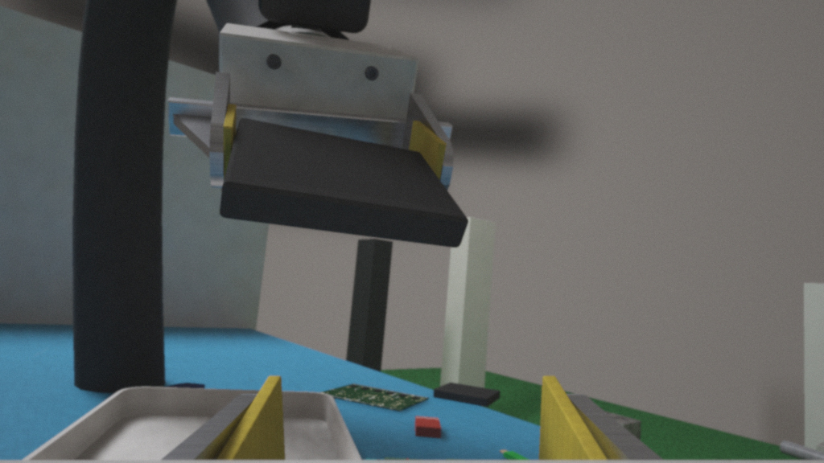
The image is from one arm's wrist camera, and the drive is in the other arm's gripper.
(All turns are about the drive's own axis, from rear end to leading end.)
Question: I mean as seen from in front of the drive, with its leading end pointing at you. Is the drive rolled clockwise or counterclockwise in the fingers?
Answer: clockwise
